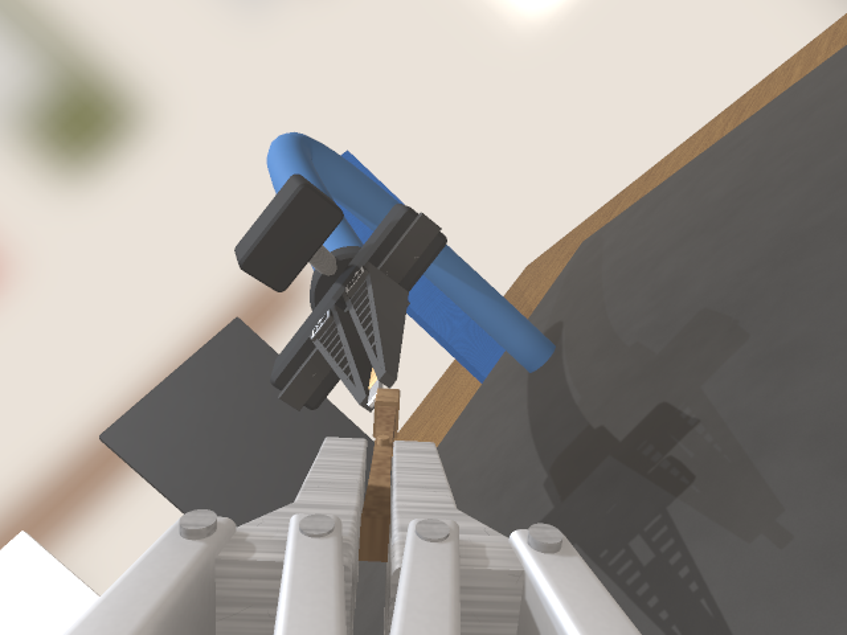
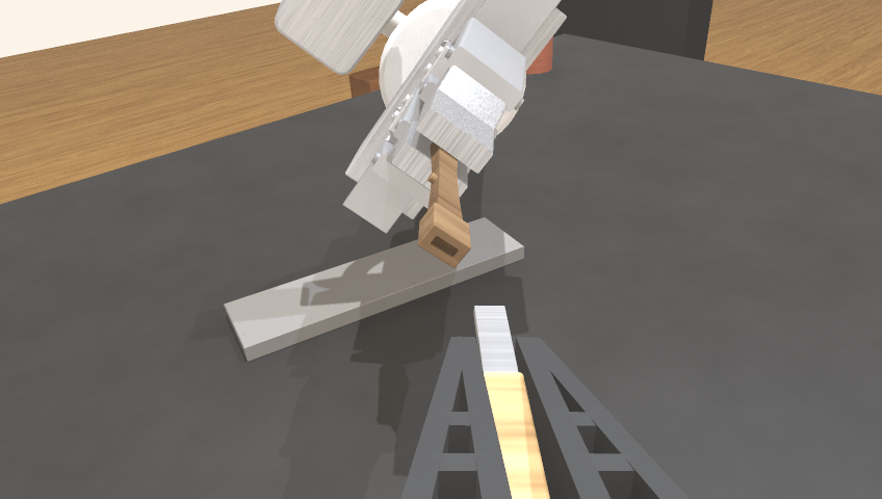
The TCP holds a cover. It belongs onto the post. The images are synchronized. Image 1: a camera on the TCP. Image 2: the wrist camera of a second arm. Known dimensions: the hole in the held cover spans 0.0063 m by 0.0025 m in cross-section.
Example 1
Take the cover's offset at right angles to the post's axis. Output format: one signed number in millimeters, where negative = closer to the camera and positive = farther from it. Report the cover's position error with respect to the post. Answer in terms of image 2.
-1.1
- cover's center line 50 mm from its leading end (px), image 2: [444, 169]
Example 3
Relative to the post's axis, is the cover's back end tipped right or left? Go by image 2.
right
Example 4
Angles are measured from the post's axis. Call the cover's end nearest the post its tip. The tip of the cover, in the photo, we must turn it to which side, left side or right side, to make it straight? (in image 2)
right
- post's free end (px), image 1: [374, 400]
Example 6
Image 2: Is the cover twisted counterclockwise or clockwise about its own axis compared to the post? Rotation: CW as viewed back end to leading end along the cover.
counterclockwise
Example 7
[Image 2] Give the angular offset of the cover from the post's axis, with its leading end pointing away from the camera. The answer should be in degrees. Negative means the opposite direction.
0
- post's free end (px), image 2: [489, 308]
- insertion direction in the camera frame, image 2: [0.02, 0.46, -0.89]
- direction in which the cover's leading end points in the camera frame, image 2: [0.00, 0.46, -0.89]
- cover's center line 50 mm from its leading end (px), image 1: [379, 483]
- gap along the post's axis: 25.5 mm
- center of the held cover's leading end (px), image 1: [387, 405]
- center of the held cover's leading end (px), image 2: [444, 246]
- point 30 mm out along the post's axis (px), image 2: [477, 238]
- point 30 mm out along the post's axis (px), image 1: [370, 430]
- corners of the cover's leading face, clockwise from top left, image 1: [377, 387], [400, 389], [398, 423], [375, 421]
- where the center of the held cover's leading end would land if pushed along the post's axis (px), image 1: [388, 382]
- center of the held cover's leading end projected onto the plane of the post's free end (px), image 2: [448, 308]
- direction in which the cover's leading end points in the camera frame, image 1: [-0.03, -0.17, 0.99]
